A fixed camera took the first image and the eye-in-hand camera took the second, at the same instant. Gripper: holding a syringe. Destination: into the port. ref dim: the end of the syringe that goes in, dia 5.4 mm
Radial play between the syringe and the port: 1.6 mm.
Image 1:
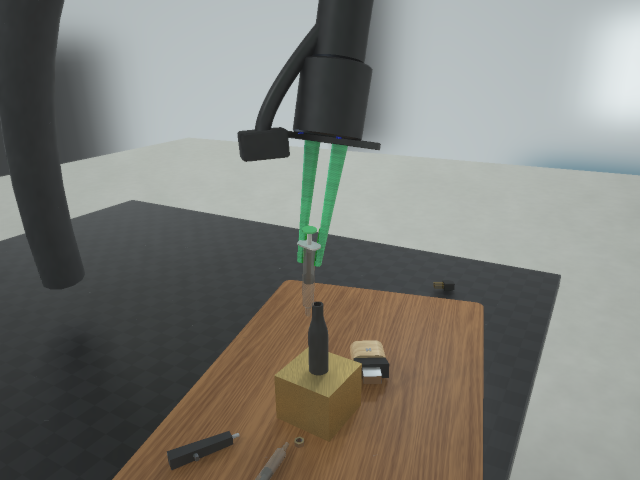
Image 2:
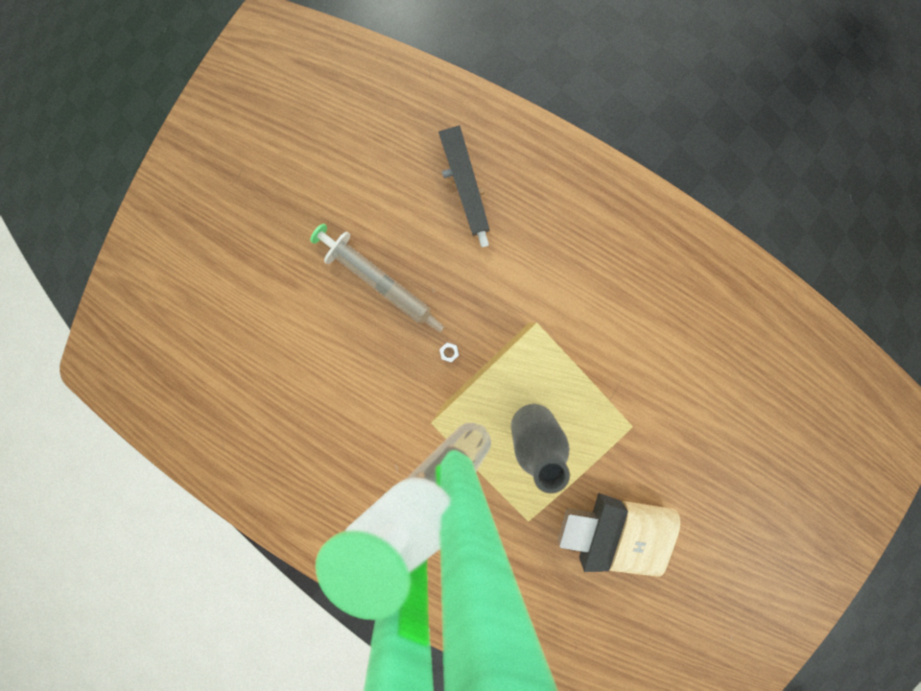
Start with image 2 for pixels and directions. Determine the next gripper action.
Tilt the syringe's tail end 8° to the right, pivoting on its tip. Move the syringe 20 mm to the right and 19 mm further from the camera. Then slide it straight in.
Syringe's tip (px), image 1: (307, 315)
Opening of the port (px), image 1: (317, 304)
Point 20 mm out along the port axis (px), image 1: (317, 286)
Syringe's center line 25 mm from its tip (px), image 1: (308, 294)
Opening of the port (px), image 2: (551, 476)
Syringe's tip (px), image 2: (479, 431)
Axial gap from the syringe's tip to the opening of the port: 2 mm
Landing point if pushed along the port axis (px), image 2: (479, 430)
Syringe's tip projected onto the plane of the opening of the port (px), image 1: (308, 316)
